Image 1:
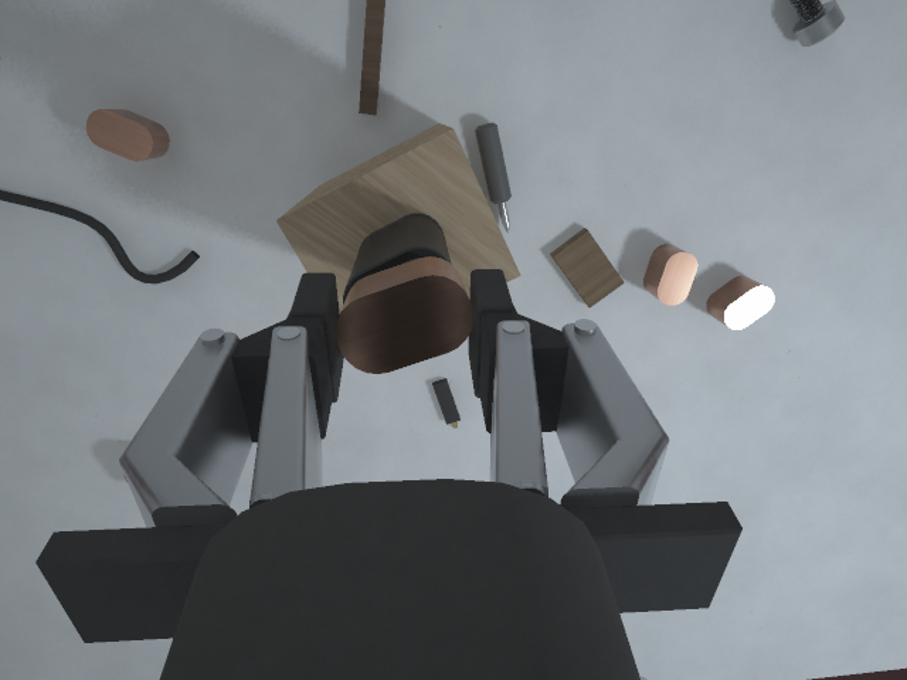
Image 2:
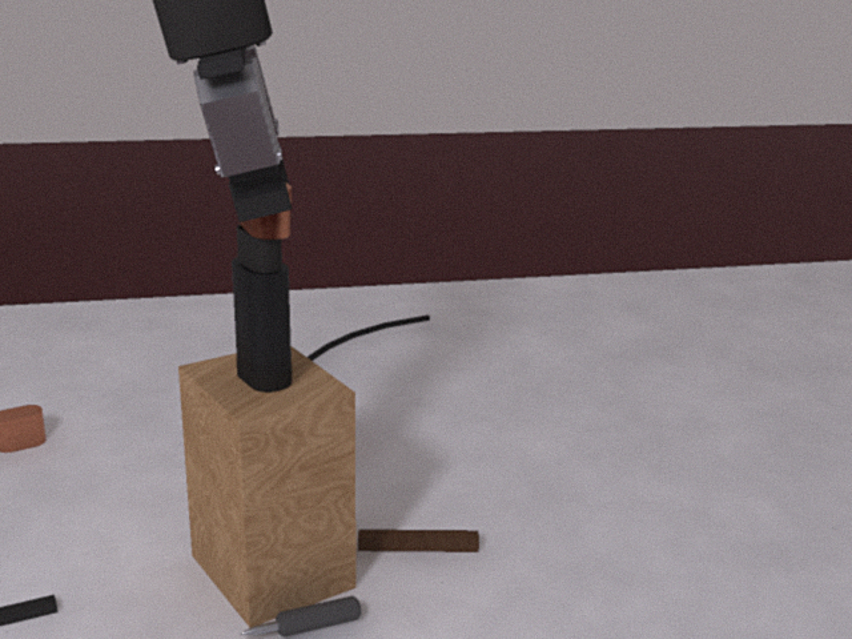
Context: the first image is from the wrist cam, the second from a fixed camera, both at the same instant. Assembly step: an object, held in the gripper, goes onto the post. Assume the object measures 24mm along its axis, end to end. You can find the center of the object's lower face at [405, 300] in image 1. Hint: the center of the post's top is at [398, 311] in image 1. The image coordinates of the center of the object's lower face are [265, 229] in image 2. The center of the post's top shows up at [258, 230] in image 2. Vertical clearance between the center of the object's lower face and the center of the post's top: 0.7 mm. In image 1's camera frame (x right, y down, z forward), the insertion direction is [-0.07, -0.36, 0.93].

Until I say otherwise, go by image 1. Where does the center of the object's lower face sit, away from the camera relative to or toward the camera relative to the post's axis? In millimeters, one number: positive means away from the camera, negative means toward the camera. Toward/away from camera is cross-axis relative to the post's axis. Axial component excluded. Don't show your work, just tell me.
-3.7

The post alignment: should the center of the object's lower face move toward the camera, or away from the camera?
Away

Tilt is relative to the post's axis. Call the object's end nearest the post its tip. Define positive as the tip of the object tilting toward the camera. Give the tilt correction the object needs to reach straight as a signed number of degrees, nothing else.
3

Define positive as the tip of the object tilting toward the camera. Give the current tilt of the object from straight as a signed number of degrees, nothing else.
-3

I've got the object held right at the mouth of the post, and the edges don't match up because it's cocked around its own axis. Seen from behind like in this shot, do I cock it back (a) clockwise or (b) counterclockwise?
b

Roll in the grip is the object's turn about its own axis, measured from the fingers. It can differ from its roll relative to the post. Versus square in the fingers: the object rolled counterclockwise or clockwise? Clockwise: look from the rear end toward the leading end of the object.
Counterclockwise
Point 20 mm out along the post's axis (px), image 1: [396, 336]
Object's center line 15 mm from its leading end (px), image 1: [405, 315]
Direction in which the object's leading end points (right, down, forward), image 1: [-0.07, -0.31, 0.95]
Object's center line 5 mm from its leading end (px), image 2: [265, 220]
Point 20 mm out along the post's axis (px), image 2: [257, 191]
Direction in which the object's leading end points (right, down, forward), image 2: [-0.07, 0.93, 0.36]
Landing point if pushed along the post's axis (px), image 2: [265, 231]
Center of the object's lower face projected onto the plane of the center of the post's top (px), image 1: [405, 299]
